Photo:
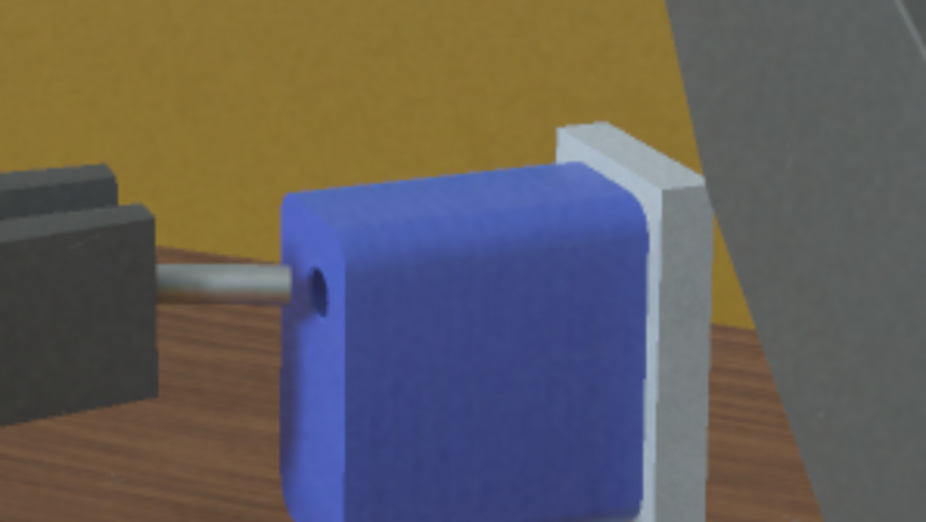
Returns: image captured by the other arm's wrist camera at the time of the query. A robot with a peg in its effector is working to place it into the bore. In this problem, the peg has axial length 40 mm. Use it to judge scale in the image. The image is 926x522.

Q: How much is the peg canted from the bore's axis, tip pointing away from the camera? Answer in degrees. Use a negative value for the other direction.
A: -20

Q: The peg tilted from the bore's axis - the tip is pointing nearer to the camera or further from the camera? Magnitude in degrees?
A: Nearer, 20°

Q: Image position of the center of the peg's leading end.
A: (290, 285)

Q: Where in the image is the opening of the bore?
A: (317, 293)

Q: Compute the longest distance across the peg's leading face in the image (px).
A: 41 px

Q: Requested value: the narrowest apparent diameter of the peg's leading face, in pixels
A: 0 px

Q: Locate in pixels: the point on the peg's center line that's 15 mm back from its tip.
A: (171, 283)

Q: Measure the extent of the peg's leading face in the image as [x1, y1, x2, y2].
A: [290, 265, 290, 305]

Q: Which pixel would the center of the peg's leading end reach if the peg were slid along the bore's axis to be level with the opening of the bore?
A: (316, 282)
